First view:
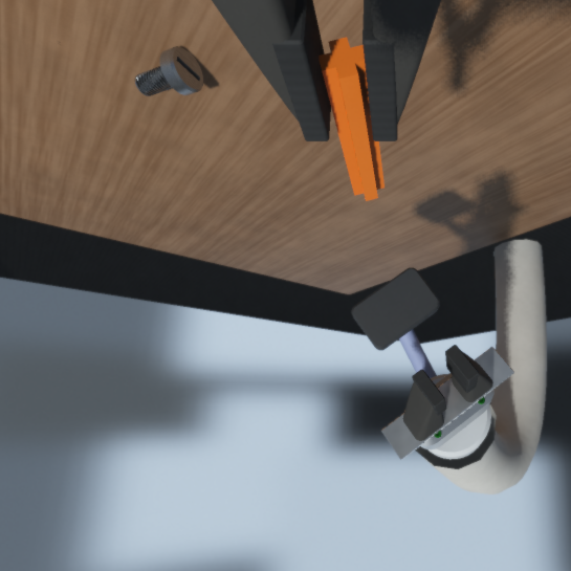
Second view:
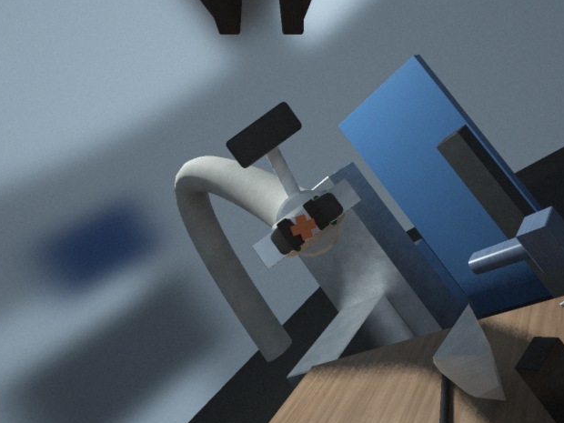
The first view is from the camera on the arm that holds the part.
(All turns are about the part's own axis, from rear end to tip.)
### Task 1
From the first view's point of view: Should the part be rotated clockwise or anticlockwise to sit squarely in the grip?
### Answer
Clockwise
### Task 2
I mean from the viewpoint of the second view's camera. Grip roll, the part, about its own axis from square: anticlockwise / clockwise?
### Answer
Clockwise
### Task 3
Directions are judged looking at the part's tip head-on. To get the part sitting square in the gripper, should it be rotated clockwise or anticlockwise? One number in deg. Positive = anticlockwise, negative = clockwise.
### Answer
+16
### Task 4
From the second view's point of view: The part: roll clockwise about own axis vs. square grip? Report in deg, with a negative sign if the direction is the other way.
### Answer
+16
